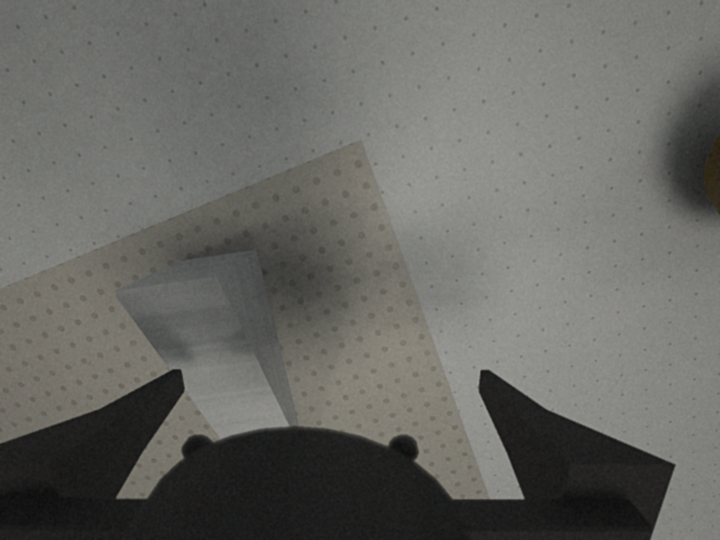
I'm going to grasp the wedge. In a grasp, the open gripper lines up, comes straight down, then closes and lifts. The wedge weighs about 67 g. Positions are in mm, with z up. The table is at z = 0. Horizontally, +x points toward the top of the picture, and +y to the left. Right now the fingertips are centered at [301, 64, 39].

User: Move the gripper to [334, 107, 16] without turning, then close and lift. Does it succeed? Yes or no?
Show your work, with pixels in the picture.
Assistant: Open fingertips: [87, 265] and [350, 265]
Their height above the table: 16 mm
Way in: clear.
The fingers overlap it by 22 mm from their tips.
Width at the pads: 33 mm
Once gripped, the pads press on it head-on.
Weight: about 67 g
Center of mass: [229, 350], 37 mm horizontally from the middle of where it's gripped
The pads can hold that.
Answer: Yes

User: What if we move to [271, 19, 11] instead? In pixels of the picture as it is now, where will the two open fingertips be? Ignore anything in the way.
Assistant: [328, 397] and [551, 398]

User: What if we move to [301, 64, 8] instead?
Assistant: [221, 333] and [453, 333]

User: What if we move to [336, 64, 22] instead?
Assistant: [193, 263] and [472, 263]
